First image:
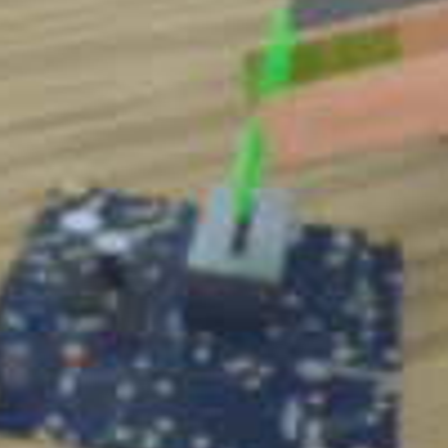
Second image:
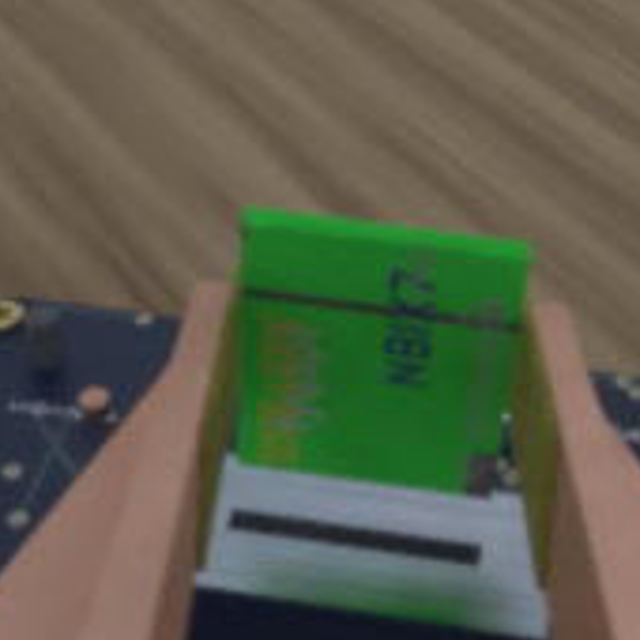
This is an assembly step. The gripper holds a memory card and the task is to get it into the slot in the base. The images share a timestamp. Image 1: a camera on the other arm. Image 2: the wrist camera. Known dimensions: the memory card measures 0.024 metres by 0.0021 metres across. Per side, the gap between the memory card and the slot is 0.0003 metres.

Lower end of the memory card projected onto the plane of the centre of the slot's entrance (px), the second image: (365, 525)
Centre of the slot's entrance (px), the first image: (242, 227)
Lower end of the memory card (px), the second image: (364, 474)

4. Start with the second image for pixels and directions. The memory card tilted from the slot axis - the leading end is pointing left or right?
Left

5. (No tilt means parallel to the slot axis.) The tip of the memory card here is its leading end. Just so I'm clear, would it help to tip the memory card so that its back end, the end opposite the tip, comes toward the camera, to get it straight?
No

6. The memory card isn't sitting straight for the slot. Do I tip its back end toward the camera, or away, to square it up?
Away
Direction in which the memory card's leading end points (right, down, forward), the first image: [-0.19, 0.88, 0.44]
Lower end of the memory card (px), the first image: (239, 191)
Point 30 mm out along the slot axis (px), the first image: (265, 77)
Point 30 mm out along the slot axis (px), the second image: (350, 292)
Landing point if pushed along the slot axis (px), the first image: (234, 223)

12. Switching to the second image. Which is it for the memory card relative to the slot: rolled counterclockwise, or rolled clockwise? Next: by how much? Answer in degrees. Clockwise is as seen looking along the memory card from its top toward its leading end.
4° counterclockwise

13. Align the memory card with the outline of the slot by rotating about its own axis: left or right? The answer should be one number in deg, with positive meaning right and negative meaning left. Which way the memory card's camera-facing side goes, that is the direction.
-4
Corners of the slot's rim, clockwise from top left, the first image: (241, 198), (255, 201), (243, 257), (228, 254)
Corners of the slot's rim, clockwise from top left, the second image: (232, 507), (482, 545), (478, 567), (225, 528)
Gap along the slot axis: 6.8 mm
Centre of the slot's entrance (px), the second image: (353, 536)
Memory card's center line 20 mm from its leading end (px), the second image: (377, 330)
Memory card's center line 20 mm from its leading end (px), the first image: (266, 91)

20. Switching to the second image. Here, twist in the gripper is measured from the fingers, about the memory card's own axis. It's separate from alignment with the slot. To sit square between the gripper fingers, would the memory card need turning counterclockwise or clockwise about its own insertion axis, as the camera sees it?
Counterclockwise

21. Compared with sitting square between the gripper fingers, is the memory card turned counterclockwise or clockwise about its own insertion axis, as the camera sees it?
Clockwise

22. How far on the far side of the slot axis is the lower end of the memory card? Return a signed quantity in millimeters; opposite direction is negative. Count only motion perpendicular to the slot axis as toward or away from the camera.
1.4

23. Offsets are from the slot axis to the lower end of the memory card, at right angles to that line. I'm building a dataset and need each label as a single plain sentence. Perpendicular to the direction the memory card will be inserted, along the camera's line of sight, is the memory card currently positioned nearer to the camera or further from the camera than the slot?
It is positioned further from the camera.
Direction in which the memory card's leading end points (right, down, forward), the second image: [-0.06, 0.79, 0.61]
